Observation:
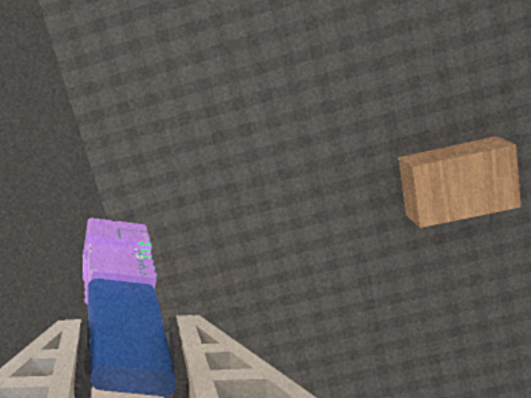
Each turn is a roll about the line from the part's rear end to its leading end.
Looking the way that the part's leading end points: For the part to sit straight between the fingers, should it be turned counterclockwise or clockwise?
Counterclockwise
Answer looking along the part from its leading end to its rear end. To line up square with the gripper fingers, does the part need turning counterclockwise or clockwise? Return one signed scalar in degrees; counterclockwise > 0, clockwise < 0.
-11
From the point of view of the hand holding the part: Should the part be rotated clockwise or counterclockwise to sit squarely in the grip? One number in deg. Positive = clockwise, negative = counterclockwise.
-11
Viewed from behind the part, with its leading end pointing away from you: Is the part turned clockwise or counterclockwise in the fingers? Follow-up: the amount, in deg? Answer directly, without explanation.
11 degrees clockwise
